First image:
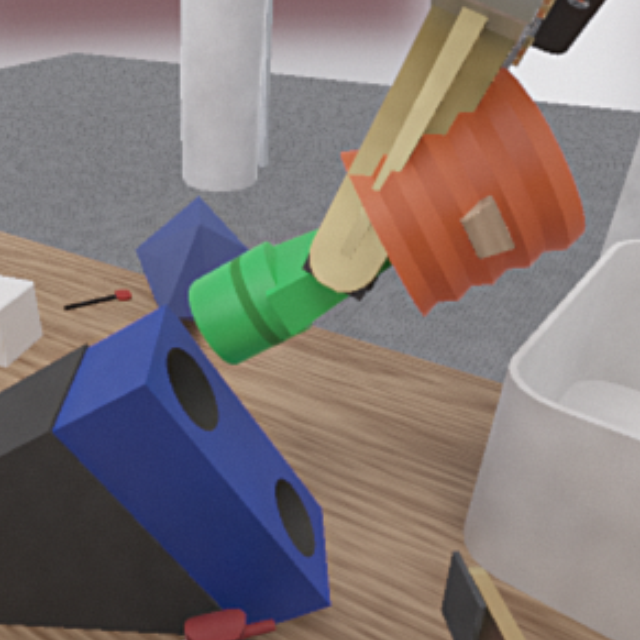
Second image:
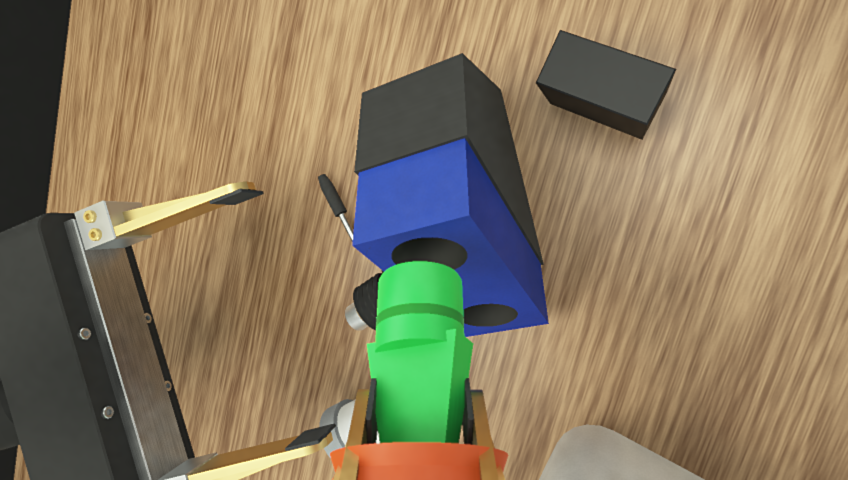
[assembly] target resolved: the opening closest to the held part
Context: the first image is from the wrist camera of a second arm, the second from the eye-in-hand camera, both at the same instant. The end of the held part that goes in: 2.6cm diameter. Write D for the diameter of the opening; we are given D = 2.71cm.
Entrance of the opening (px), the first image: [193, 388]
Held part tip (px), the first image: [214, 324]
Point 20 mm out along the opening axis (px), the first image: [252, 359]
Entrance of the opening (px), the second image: [429, 257]
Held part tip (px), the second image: [420, 280]
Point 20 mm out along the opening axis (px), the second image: [429, 309]
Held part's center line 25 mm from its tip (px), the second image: [419, 358]
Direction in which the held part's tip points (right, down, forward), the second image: [0.00, -0.86, 0.51]
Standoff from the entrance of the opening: 15.8 mm
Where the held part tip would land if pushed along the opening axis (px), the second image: [420, 237]
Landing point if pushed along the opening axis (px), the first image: [168, 349]

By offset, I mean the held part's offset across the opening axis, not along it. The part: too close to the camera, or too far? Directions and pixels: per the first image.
Too close

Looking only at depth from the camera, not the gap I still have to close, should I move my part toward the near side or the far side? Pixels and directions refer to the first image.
Toward the far side.

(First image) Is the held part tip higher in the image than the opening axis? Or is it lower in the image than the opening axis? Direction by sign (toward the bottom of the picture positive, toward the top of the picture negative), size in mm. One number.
-13.6

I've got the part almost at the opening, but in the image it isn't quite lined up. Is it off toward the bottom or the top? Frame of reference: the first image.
top
